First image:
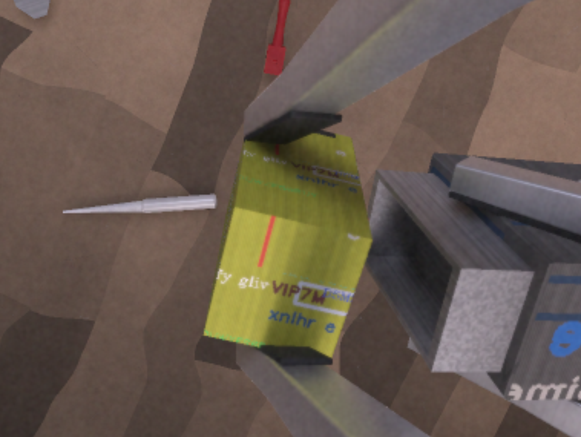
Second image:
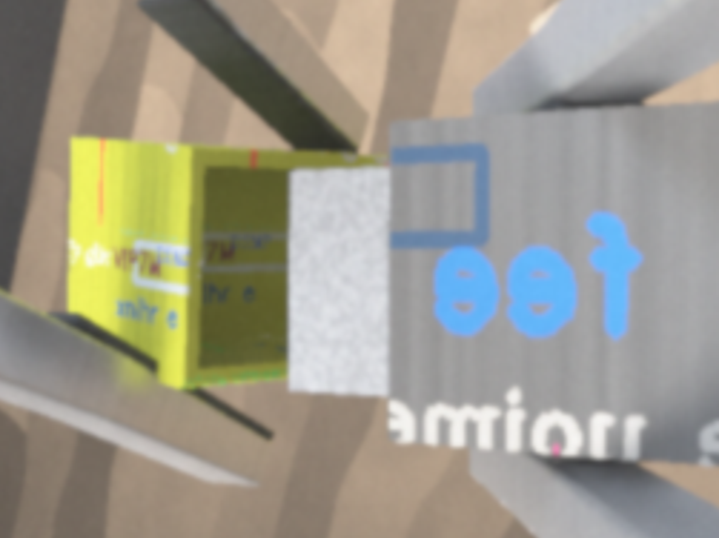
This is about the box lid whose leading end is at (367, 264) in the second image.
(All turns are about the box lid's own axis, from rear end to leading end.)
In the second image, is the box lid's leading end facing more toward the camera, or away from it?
Toward

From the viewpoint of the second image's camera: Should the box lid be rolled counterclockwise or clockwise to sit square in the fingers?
Clockwise

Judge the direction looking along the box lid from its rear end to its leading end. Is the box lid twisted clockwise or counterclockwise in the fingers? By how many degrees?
Clockwise, 27.2°

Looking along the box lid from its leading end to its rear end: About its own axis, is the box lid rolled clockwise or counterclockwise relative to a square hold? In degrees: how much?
Counterclockwise, 27.2°

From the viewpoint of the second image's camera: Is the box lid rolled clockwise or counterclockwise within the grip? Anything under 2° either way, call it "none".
Counterclockwise
